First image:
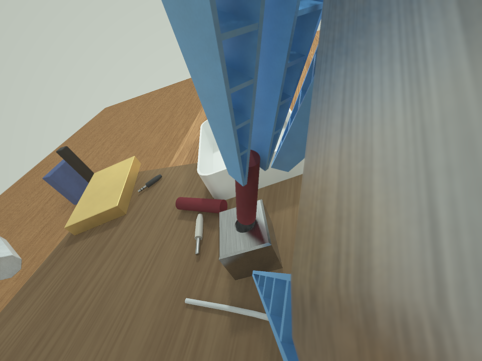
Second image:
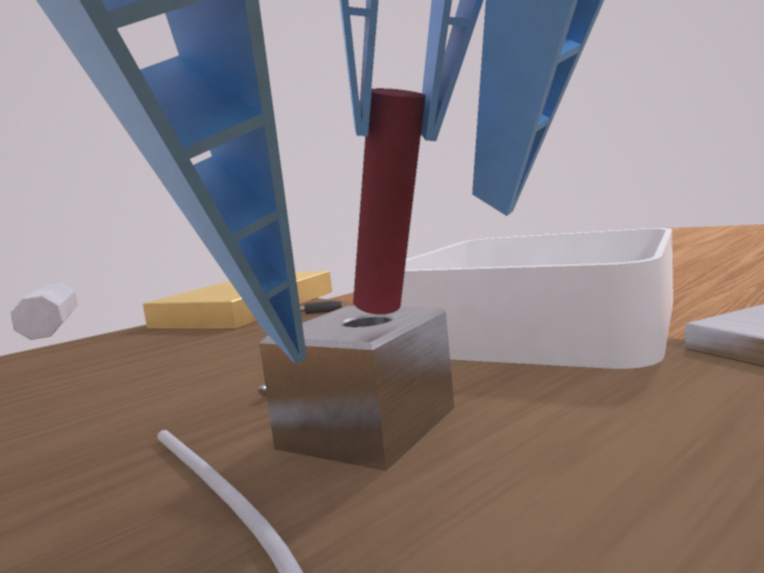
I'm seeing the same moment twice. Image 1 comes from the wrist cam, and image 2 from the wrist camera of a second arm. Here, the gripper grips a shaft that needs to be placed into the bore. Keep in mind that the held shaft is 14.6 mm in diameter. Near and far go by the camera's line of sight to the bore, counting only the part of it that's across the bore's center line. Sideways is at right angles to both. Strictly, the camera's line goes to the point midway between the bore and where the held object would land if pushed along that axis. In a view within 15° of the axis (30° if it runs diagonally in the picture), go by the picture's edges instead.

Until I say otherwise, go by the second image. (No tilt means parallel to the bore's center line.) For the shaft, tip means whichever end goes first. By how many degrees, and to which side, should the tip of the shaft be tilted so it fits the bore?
10° to the right
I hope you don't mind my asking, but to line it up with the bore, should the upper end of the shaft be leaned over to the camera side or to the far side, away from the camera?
Far side
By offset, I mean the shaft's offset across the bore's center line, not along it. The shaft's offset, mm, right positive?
3.6 mm
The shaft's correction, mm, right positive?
-3.6 mm
